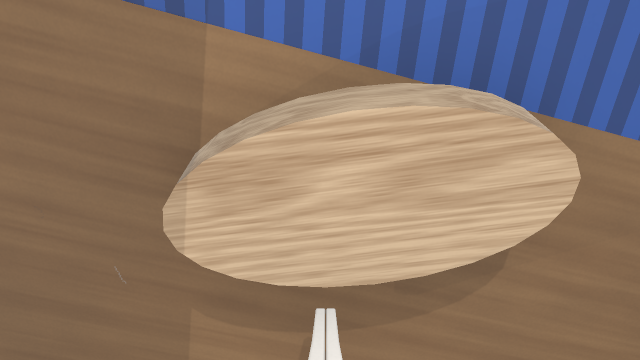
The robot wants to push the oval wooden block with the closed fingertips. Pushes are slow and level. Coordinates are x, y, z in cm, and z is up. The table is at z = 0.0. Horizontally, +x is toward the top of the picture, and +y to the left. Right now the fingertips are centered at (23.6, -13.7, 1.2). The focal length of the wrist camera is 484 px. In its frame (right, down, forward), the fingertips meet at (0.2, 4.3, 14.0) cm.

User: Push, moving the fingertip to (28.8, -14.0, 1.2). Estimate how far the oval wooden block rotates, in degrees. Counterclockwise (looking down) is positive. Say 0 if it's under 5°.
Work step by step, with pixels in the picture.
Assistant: The push goes from (325, 329) to (337, 167).
In the picture, it goes mostly up.
The center of mass is at (362, 187). Projected to the push's height, it's at (363, 193).
The push's line passes left of the center of mass.
Pushing up, left of the center of mass, turns it clockwise.
Answer: -26

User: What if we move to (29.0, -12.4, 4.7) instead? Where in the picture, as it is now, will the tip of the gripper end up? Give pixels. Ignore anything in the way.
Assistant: (249, 242)
